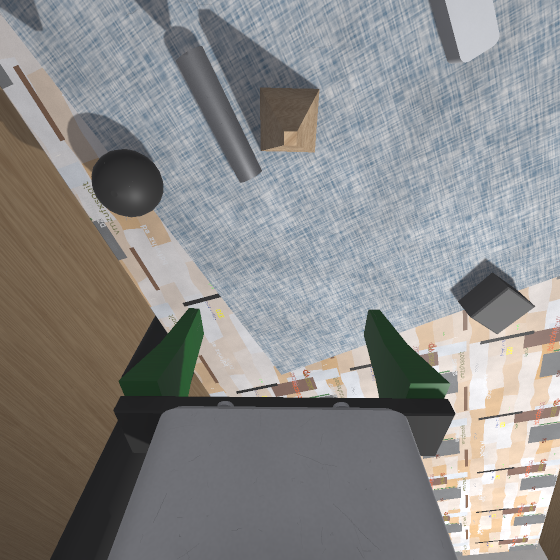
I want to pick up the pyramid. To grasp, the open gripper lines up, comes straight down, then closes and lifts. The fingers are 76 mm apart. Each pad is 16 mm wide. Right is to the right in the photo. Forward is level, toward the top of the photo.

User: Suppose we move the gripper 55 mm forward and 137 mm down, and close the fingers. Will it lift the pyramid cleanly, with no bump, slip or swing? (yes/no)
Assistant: yes

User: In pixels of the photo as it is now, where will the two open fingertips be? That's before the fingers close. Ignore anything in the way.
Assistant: (233, 143) and (336, 143)
